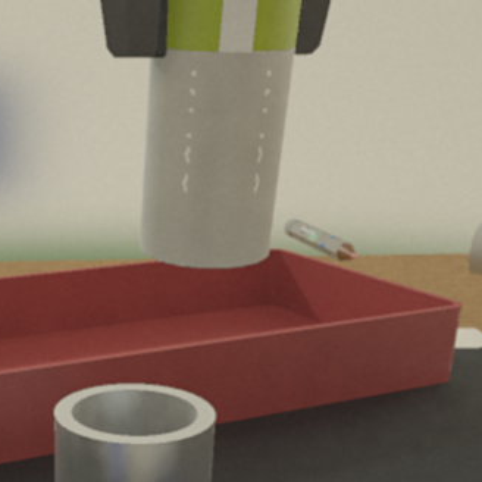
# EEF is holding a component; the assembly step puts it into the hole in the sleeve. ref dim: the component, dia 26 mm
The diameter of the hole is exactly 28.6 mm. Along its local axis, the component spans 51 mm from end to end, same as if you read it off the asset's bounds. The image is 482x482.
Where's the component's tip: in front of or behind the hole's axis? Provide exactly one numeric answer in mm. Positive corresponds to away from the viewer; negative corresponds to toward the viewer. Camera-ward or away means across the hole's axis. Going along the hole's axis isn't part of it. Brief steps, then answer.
Tip at (203, 249), hole at (134, 411)
Gap along the axis ≈ 37.6 mm
Pushed straight in, it lands at (193, 420)
Its miss has a component of 7.2 px toward the viewer
Scale that way ≈ 1.67 px/mm
Offset = 7.2 / 1.67 = 4.3 mm
=> -4.3

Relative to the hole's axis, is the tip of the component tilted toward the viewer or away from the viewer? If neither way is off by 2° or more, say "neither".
Away
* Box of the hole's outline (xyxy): [71, 389, 197, 436]
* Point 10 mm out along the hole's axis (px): (135, 369)
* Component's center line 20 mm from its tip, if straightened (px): (209, 146)
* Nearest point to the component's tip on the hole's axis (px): (138, 244)
